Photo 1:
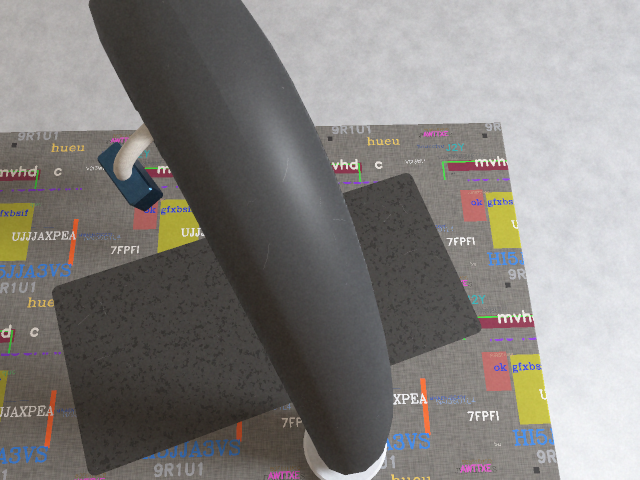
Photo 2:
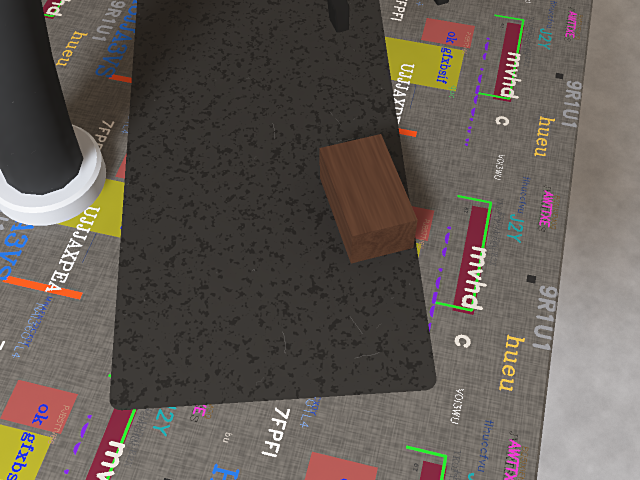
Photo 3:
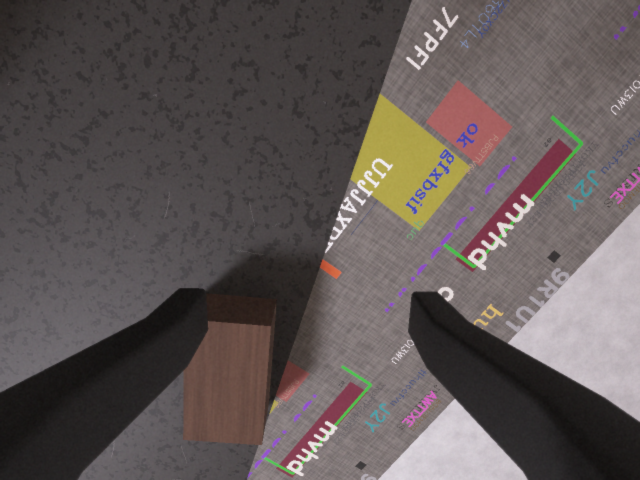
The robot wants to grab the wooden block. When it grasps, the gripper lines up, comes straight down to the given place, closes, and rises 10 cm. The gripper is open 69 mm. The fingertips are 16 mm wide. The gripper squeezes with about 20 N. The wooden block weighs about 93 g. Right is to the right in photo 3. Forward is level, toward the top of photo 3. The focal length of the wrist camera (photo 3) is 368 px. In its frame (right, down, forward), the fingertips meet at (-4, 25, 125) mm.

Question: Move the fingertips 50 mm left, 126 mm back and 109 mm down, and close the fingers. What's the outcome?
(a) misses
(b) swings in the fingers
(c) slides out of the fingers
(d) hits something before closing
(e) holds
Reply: e

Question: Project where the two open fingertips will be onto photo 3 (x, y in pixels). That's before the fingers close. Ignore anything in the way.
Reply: (192, 405) and (290, 406)

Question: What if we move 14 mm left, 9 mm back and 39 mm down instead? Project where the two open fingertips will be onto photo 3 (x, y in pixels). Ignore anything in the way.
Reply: (200, 290) and (354, 292)

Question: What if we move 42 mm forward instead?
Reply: (196, 186) and (418, 191)
